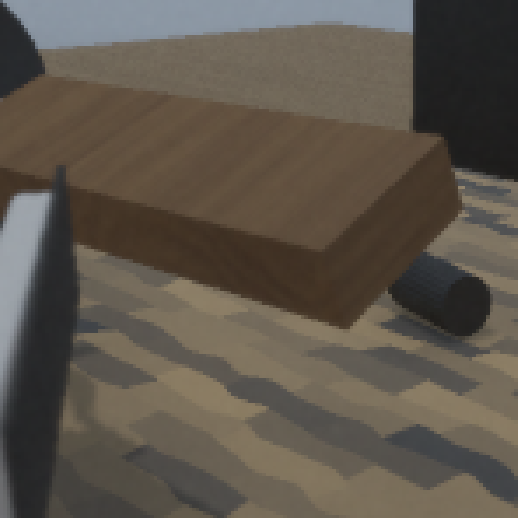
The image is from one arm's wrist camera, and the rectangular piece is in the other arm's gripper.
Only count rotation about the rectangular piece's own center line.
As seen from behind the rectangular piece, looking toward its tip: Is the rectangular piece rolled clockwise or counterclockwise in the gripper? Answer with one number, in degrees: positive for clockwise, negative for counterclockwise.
23
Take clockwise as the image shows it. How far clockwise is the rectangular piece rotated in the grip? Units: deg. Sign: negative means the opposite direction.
-23
